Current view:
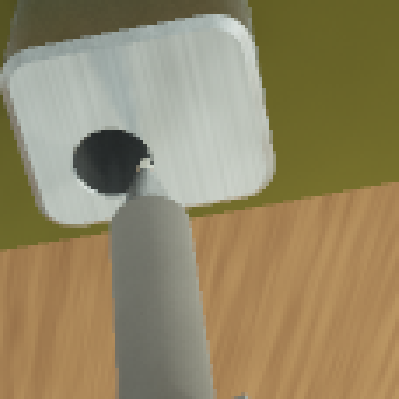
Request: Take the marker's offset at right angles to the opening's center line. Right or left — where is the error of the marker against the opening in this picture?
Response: Right
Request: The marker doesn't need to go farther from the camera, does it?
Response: Yes, it does.
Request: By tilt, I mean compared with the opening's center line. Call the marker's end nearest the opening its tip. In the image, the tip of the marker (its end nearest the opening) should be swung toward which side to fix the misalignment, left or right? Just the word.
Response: right
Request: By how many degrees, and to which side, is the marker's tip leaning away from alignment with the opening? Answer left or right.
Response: 3 degrees, left
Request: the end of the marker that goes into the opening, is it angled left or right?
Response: left
